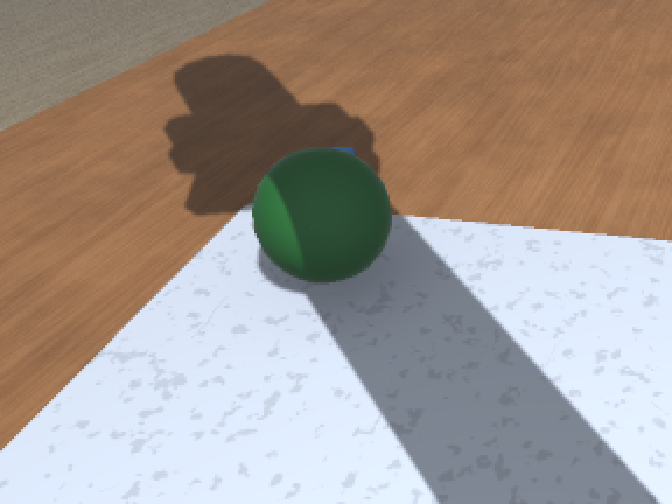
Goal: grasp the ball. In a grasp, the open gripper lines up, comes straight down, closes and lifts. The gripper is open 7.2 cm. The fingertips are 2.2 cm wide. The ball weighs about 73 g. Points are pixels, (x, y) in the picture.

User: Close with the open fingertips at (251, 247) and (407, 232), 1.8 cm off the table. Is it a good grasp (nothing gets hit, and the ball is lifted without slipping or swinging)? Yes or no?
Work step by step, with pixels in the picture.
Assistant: Way in: clear.
The fingers overlap it by 4.4 cm from their tips.
Width at the pads: 6.1 cm
Once gripped, the pads press on it head-on.
Weight: about 73 g
Center of mass: (323, 215), 0.1 cm horizontally from the middle of where it's gripped
The pads can hold that.
Answer: Yes
